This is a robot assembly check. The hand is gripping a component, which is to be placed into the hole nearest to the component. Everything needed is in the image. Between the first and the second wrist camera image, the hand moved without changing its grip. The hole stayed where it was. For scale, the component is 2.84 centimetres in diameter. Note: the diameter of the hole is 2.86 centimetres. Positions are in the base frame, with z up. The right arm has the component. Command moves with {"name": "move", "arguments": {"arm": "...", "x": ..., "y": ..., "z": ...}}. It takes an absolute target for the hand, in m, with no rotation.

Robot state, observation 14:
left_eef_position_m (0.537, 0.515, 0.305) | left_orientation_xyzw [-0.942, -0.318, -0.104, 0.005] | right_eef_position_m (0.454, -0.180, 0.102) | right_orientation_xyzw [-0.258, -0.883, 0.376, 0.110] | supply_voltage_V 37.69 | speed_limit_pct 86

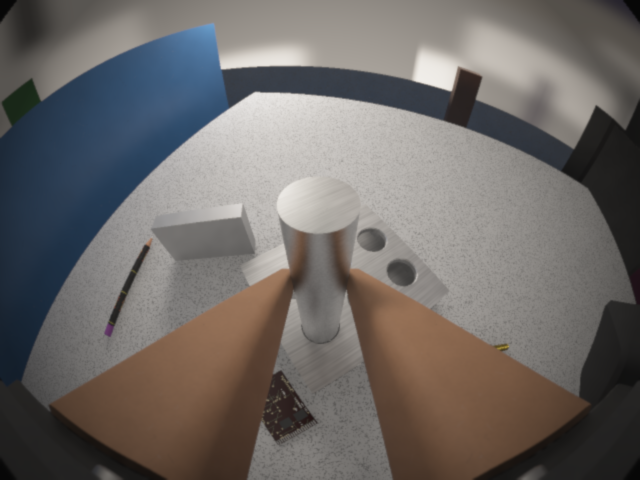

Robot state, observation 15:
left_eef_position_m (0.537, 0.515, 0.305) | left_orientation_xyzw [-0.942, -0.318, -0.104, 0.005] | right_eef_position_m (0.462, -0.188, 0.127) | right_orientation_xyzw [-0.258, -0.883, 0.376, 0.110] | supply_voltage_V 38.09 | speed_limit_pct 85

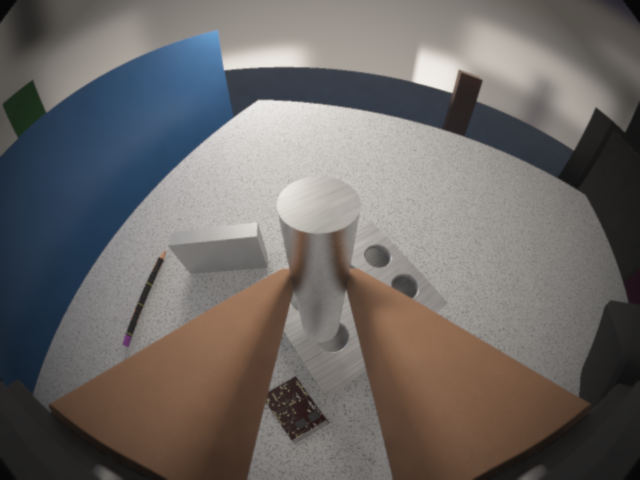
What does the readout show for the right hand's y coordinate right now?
-0.188
